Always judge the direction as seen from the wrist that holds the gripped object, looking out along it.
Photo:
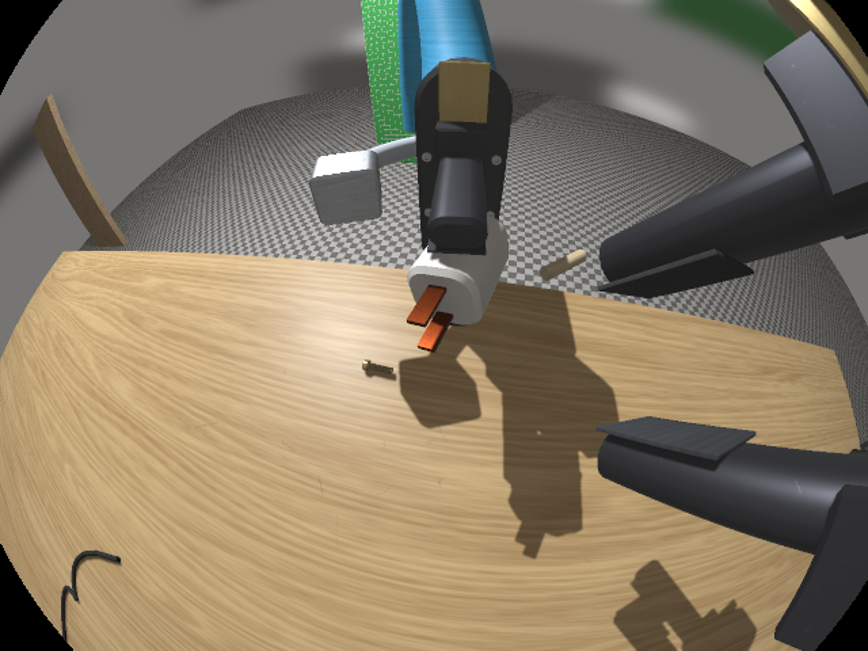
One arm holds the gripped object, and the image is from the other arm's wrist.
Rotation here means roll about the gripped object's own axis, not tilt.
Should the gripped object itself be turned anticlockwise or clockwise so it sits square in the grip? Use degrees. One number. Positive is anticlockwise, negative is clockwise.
12

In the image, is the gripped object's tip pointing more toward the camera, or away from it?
toward

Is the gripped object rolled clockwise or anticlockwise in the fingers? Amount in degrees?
12 deg clockwise
